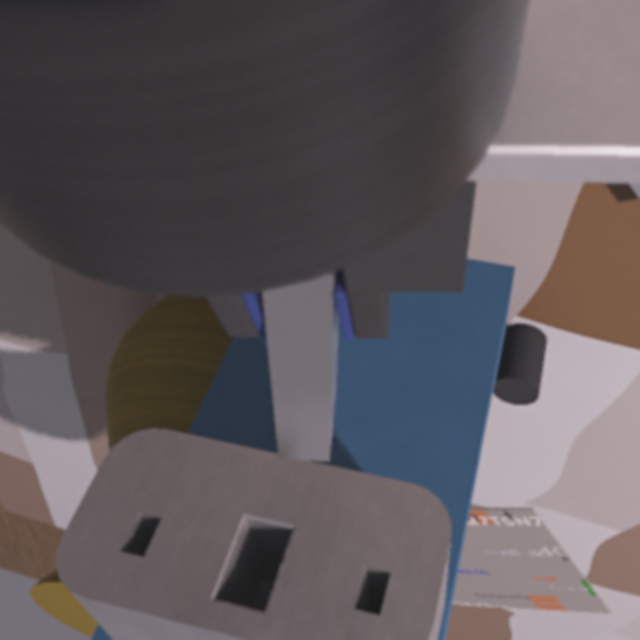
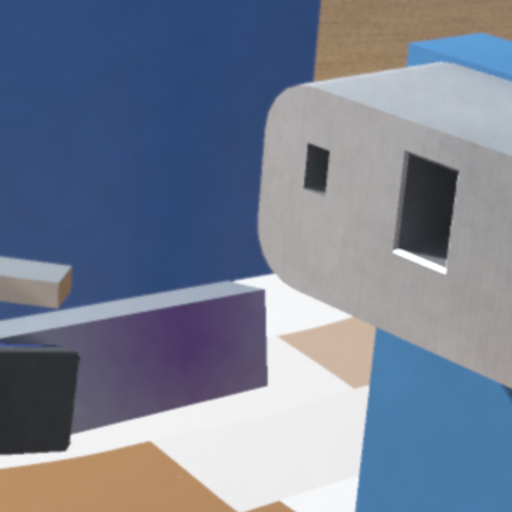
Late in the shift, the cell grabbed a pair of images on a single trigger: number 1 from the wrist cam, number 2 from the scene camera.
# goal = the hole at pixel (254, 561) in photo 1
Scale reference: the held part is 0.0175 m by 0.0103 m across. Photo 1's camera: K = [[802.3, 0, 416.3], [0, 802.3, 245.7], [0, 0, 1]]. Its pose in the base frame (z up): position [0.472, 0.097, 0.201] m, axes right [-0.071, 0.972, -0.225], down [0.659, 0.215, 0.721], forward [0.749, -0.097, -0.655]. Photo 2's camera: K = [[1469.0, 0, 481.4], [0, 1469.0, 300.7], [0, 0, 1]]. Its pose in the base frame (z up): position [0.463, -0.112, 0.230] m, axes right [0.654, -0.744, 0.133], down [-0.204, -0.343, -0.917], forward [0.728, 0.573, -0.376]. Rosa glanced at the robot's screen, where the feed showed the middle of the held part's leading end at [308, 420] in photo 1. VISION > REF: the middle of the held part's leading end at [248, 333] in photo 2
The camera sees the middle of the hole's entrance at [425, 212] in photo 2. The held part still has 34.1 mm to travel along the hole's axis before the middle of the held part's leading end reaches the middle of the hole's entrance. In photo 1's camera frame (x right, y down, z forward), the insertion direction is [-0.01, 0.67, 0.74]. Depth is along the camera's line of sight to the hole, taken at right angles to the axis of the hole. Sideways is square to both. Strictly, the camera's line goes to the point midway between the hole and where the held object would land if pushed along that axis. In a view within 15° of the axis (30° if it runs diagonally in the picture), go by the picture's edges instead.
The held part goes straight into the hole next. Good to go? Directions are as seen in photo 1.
Not yet. Tilt the held part's tail end 3° left and 5° to the far side, pivoting on its tip. Twist it 12° clockwise, as seen from its tail end. Move the held part 18.9 mm left and 11.0 mm to the near side. Then guide it straight in.
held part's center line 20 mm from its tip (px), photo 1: [307, 373]
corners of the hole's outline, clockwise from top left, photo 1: [245, 516], [292, 527], [264, 610], [213, 597]
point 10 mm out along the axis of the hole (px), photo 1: [248, 544]
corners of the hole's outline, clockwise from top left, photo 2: [406, 154], [456, 172], [443, 269], [395, 249]
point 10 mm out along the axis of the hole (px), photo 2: [390, 221]
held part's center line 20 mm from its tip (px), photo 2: [154, 353]
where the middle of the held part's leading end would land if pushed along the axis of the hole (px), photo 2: [374, 291]
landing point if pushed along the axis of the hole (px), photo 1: [321, 492]
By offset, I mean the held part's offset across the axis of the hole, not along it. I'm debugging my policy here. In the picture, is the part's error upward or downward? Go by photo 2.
Downward
